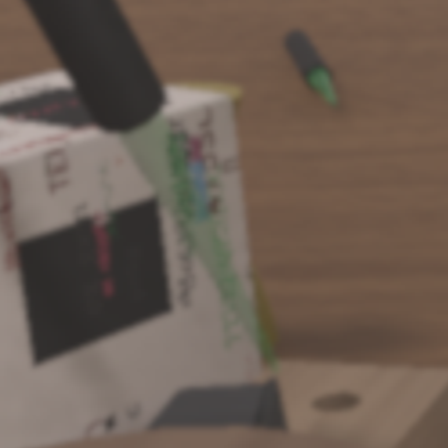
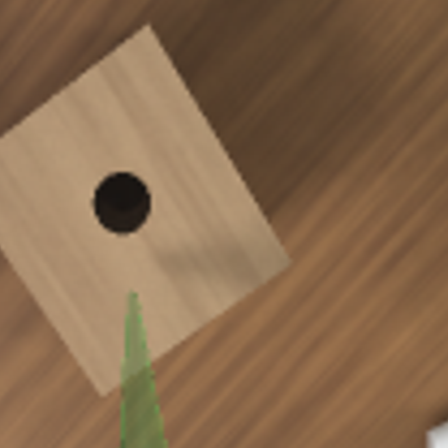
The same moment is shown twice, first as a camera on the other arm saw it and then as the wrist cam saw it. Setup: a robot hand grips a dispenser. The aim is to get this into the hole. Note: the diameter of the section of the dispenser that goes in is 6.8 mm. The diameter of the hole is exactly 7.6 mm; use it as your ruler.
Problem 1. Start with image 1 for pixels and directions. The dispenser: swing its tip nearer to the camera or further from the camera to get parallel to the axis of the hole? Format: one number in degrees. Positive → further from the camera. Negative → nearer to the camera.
-14
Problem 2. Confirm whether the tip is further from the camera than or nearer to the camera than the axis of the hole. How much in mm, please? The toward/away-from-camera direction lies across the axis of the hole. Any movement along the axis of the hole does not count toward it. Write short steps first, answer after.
Tip at (276, 370), hole at (336, 402)
Gap along the axis ≈ 8.6 mm
Pushed straight in, it lands at (282, 424)
Its miss has a component of 16.2 px nearer to the camera
Scale that way ≈ 2.52 px/mm
Offset = 16.2 / 2.52 = 6.4 mm
=> nearer, 6.4 mm
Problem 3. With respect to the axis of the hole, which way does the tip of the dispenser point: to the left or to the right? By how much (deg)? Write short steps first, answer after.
Tip at (276, 370)
50 mm back along its center line: (119, 87)
If it were straight, that would be at (240, 30)
The difference has a component of 122.6 px to the left
At about 7.65 px/mm, that's 122.6 / 7.65 = 16.0 mm
Its tail end leans asin(16.0 / 50) = 19° that way, so its tip points to the right
=> right, 19 deg
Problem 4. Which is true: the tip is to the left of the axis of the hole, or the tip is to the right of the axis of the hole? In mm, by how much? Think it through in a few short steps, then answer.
Tip at (276, 370), hole at (336, 402)
Gap along the axis ≈ 8.6 mm
Pushed straight in, it lands at (282, 424)
Its miss has a component of 56.2 px to the left
Scale that way ≈ 6.82 px/mm
Offset = 56.2 / 6.82 = 8.2 mm
=> left, 8.2 mm
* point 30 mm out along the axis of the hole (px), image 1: (318, 211)
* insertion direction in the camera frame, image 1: [0.04, 0.95, 0.32]
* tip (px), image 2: (132, 295)
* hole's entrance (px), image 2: (122, 203)
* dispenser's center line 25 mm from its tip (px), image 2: (139, 407)
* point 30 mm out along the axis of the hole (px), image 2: (121, 220)
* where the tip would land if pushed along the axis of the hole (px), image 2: (131, 287)
